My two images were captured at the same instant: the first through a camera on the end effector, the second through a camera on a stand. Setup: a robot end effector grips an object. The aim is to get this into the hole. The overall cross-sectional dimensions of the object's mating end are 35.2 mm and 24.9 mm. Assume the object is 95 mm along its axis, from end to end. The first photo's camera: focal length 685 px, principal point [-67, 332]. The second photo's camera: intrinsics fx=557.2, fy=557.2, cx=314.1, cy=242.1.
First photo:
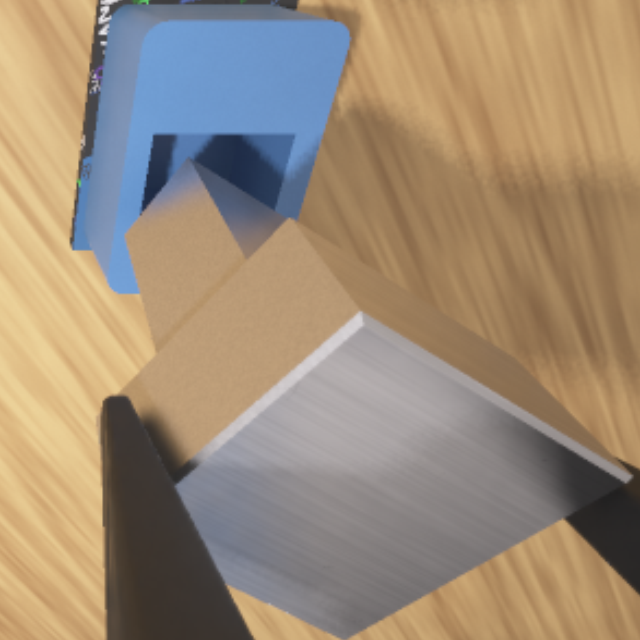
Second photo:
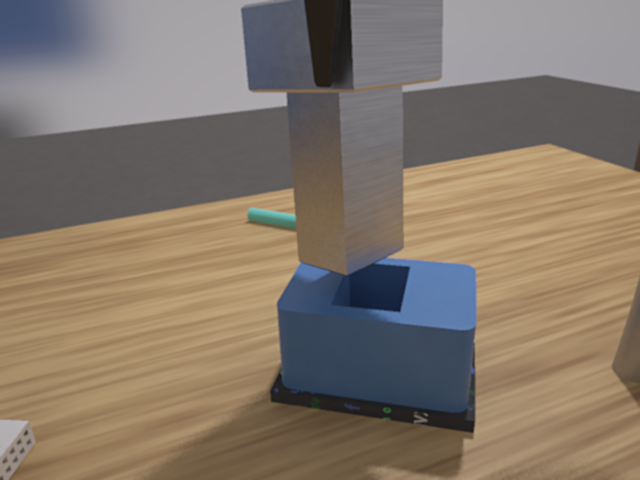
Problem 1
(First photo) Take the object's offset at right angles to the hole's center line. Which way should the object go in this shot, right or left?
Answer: It should go right.
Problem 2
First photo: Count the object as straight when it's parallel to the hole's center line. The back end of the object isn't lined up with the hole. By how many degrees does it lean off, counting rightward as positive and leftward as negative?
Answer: -6°
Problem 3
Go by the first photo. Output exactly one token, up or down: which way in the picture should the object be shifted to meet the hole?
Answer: up
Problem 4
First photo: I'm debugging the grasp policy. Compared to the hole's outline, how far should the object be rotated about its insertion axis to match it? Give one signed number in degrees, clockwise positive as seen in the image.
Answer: -29°
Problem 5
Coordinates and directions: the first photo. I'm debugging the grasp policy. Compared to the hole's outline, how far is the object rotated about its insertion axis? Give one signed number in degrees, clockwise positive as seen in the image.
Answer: 29°
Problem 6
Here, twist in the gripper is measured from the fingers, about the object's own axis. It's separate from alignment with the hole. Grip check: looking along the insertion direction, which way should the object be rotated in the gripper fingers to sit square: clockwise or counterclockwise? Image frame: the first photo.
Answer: Counterclockwise
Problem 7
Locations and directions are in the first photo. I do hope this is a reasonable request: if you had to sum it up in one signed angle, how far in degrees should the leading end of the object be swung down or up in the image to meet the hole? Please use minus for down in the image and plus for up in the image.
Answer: -3°
